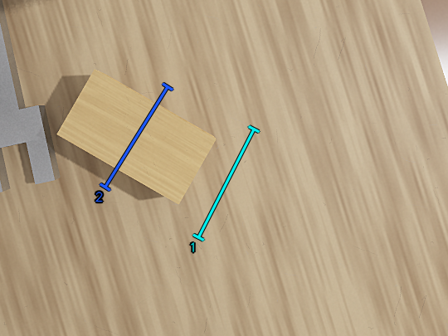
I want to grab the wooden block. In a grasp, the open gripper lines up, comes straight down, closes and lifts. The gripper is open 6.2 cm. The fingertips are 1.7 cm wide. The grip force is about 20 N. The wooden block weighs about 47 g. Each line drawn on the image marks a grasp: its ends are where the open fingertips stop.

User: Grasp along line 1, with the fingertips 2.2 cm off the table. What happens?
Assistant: The fingers miss it, and close on air.
